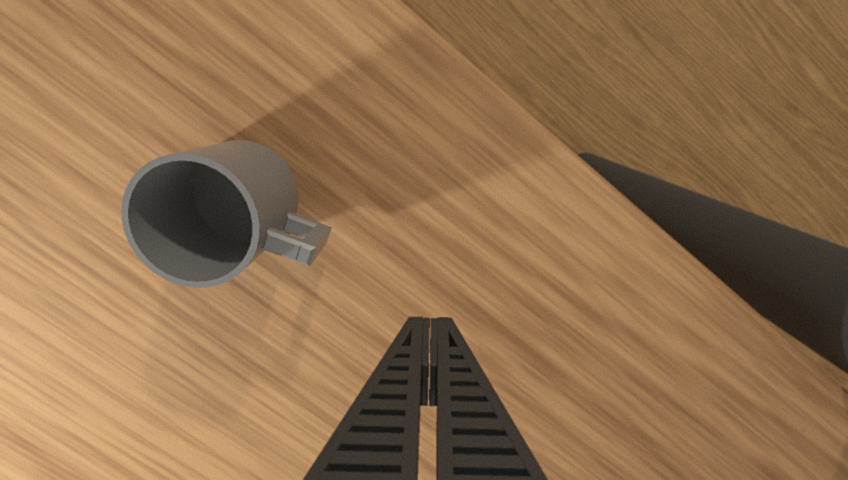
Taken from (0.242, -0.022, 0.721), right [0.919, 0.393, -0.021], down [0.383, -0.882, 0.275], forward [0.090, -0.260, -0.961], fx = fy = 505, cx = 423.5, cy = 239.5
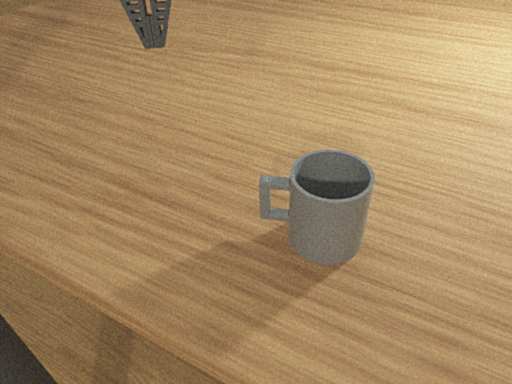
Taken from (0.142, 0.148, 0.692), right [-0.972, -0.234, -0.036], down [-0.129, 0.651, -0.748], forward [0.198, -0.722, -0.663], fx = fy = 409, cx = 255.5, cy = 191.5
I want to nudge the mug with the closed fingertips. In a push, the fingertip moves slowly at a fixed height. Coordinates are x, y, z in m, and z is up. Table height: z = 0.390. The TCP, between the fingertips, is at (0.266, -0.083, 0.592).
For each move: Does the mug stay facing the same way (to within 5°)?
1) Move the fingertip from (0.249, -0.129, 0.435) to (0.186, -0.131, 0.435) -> Yes.
